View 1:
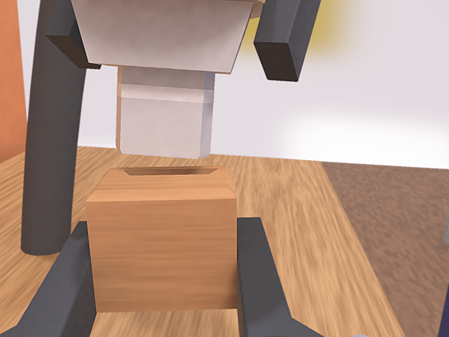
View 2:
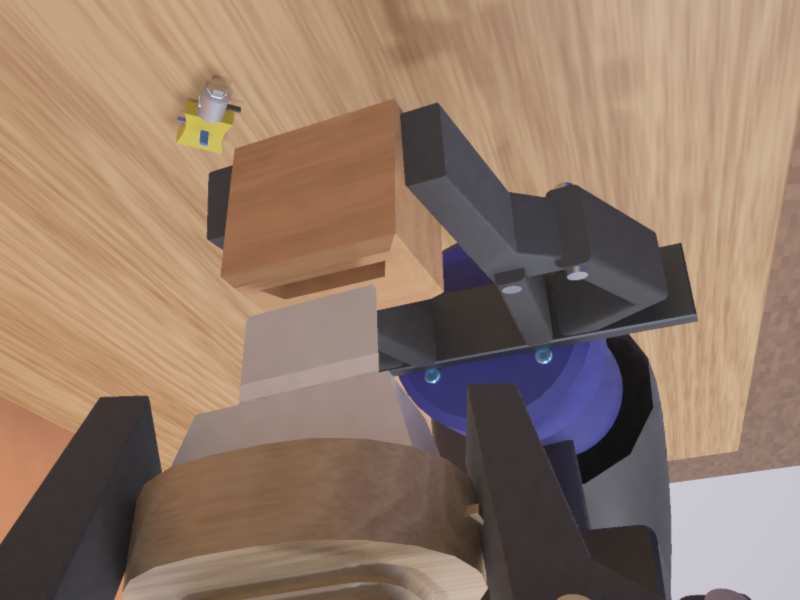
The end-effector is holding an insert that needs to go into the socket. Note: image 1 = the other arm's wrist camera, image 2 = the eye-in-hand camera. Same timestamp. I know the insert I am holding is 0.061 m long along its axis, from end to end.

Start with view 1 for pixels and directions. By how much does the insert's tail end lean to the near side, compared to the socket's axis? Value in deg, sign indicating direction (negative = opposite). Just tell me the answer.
-6

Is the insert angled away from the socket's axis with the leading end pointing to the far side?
no

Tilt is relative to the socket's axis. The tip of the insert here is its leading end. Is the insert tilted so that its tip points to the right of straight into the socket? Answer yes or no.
no

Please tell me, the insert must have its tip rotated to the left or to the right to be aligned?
To the right.

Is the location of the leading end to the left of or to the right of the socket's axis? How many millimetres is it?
left, 2.1 mm

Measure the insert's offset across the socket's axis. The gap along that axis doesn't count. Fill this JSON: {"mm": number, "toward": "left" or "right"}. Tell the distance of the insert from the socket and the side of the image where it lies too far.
{"mm": 2.1, "toward": "left"}

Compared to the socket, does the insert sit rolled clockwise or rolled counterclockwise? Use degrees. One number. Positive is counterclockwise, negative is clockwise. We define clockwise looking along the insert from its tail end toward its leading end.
-3

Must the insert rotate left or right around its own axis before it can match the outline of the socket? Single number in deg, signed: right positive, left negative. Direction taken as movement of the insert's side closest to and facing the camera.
+3
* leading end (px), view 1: (161, 154)
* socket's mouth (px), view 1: (170, 171)
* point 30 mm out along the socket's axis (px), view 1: (164, 53)
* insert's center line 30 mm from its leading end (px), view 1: (166, 34)
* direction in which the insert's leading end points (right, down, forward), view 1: [-0.07, 0.98, 0.18]
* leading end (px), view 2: (315, 307)
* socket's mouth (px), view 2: (327, 282)
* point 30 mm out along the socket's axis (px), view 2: (321, 444)
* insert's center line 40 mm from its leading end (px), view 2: (309, 528)
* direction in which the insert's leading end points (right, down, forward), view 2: [-0.04, -0.81, 0.59]
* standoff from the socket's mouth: 4.6 mm
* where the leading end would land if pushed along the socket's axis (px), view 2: (316, 284)
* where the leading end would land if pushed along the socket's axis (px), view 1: (162, 172)

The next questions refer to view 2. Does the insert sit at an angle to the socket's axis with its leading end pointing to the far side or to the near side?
far side

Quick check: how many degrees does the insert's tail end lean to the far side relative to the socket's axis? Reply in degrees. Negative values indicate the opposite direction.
-8
